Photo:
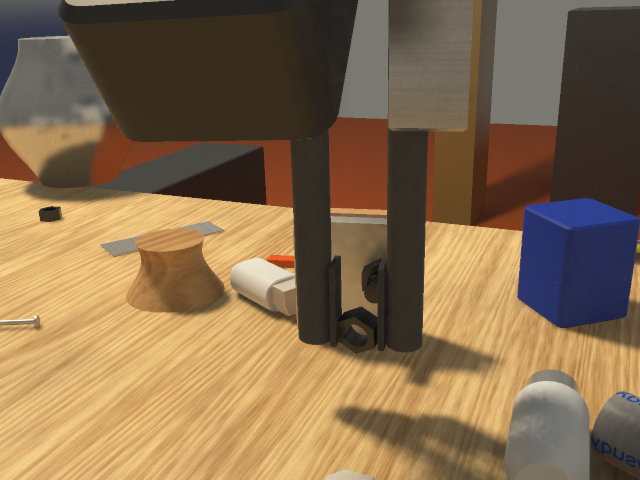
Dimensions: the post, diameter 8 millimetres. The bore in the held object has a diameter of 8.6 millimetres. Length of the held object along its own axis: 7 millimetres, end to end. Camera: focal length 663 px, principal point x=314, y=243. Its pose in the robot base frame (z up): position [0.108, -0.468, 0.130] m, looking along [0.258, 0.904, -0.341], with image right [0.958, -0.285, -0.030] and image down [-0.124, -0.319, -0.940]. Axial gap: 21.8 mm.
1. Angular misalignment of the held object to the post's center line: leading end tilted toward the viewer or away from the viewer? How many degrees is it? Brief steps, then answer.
Leading end at x=362, y=324
10 mm back along its center line: x=351, y=341
If it were straight, that would be at x=357, y=338
The difference has a component of 5.5 px away from the viewer
At about 2.72 px/mm, that's 5.5 / 2.72 = 2.0 mm
Its rear end leans asin(2.0 / 10) = 12° that way, so its leading end points toward the viewer
Final answer: 12° toward
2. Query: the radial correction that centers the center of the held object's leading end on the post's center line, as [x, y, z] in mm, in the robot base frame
[0.8, -0.4, 1.3]
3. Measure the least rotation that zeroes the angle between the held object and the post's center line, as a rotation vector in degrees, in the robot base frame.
[-7, 4, 12]
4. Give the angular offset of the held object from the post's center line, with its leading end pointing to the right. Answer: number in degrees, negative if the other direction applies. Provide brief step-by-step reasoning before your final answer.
Leading end at x=362, y=324
10 mm back along its center line: x=351, y=341
If it were straight, that would be at x=357, y=338
The difference has a component of 5.0 px to the left
At about 3.13 px/mm, that's 5.0 / 3.13 = 1.6 mm
Its rear end leans asin(1.6 / 10) = 9° that way, so its leading end points to the right
Final answer: 9
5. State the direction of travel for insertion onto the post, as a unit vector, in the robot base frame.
[0.49, 0.87, 0.00]
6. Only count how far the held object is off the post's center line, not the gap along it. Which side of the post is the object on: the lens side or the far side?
the far side
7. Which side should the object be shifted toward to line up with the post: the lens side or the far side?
the lens side
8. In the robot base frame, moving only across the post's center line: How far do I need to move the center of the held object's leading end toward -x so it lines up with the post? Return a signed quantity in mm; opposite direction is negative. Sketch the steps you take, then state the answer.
Move to the right ≈ 0.5 mm, along [0.83, -0.47, -0.29]
Move away from the viewer ≈ -1.5 mm, along [-0.26, 0.14, -0.96]
x: 0.5 × 0.83 + -1.5 × -0.26 = 0.8 mm
Final answer: -0.8
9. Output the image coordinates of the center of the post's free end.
x=374, y=294
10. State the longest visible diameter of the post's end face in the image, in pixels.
21
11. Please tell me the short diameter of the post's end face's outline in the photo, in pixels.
19
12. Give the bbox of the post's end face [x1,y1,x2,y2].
[364, 284, 384, 303]
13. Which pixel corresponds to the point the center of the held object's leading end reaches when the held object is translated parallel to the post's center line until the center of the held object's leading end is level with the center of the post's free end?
x=372, y=297
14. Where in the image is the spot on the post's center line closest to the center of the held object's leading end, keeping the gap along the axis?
x=365, y=321
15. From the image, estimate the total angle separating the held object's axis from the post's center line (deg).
15
